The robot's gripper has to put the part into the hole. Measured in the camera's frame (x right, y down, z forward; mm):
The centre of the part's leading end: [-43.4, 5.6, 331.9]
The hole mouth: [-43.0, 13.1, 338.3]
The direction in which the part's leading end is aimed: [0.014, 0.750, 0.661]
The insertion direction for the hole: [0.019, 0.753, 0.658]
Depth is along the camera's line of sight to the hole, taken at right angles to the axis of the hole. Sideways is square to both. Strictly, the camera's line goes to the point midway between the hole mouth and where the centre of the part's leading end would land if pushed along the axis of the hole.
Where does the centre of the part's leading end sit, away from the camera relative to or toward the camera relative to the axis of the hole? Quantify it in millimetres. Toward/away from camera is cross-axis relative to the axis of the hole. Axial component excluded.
0 mm
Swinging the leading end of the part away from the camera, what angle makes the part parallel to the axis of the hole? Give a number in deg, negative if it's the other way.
-0.3
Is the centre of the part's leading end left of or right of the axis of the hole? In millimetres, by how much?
0 mm
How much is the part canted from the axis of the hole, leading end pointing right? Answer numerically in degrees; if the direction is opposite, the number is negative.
-0.2
